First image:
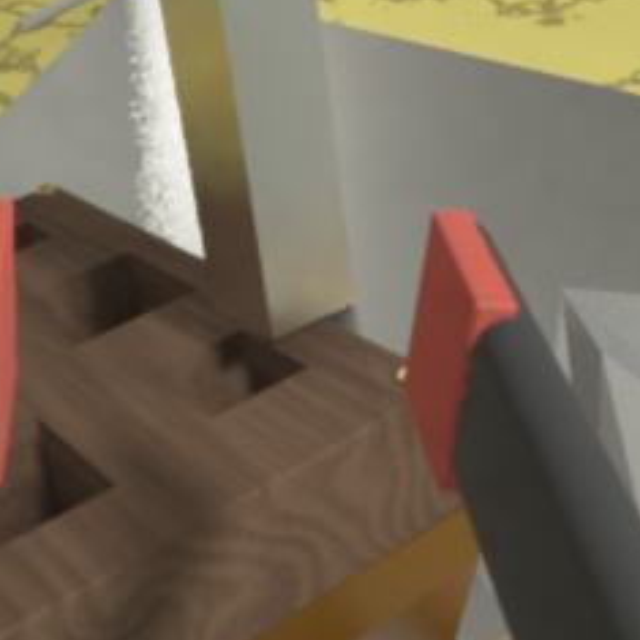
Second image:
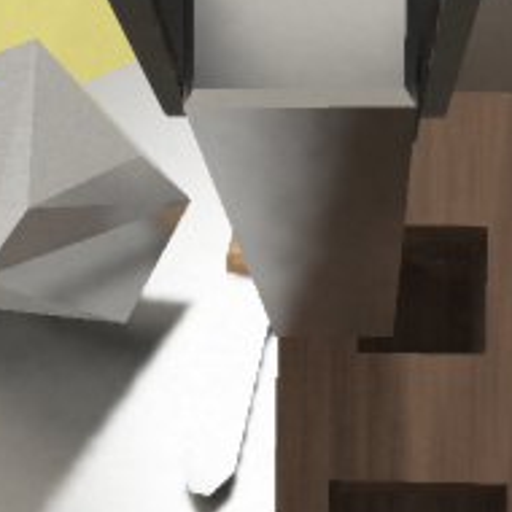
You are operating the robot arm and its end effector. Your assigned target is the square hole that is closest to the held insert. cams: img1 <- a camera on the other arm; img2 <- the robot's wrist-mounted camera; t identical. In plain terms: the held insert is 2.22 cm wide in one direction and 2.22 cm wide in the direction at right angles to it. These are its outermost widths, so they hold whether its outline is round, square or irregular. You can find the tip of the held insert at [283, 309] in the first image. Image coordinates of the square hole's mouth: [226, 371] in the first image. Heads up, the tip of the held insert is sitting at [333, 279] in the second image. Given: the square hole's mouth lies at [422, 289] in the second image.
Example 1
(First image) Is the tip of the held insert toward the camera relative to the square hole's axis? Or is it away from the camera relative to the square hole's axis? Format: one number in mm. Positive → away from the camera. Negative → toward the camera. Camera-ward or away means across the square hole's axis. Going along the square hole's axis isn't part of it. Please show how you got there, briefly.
The first image: tip at [283, 309], square hole at [226, 371]
The second image: tip at [333, 279], square hole at [422, 289]
Let g be the gap along the axis, d the offset away from the first image's camera, and s the offset to the right in the first image
s ≈ 14.6 mm
In the first image it looks 10.7 mm out along the axis: 0.86 g + 0.5 d - 0.02 s = 10.7
In the second image it looks -2.7 mm out along the axis: 0.29 g - 0.92 d + 0.26 s = -2.7
Solving: g = 7.3 mm, d = 9.4 mm
=> 9.4
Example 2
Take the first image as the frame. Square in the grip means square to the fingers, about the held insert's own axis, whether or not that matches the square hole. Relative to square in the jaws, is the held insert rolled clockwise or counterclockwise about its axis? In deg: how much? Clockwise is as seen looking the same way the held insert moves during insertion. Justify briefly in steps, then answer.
Across its tip, its midline runs from [247, 326] to [319, 292]
Square in the fingers, that would run from [247, 326] to [319, 292]
So it's rolled about 0°
=> 0 deg
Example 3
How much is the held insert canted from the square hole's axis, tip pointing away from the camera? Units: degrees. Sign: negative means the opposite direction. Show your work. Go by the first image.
If it were straight, the held insert would be seen about 62° from end-on
It's seen about 63° from end-on
Its back end leans 63 - 62 = 1° away from the camera, so its tip points toward the camera
=> -1
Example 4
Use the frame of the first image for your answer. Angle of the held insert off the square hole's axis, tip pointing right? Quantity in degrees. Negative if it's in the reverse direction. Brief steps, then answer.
Tip at [283, 309]
50 mm back along its center line: [250, 91]
If it were straight, that would be at [245, 93]
The difference has a component of 5.5 px right
At about 4.94 px/mm, that's 5.5 / 4.94 = 1.1 mm
Its back end leans asin(1.1 / 50) = 1° that way, so its tip points left
=> -1
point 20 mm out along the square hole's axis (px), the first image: [210, 289]
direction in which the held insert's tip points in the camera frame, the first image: [0.17, 0.91, 0.38]
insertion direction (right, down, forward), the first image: [0.19, 0.90, 0.39]
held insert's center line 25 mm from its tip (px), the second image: [328, 233]
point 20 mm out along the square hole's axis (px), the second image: [432, 255]
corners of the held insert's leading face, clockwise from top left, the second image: [281, 227], [386, 227], [386, 332], [281, 332]
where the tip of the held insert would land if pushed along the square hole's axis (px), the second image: [334, 290]
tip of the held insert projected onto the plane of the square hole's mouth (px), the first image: [289, 337]
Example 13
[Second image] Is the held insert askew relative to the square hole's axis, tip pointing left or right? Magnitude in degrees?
right, 1 deg
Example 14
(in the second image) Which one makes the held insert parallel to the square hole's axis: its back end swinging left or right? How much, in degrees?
right, 1 deg
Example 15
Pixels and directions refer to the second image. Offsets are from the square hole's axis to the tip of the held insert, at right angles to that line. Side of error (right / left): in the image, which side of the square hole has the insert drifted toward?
Left
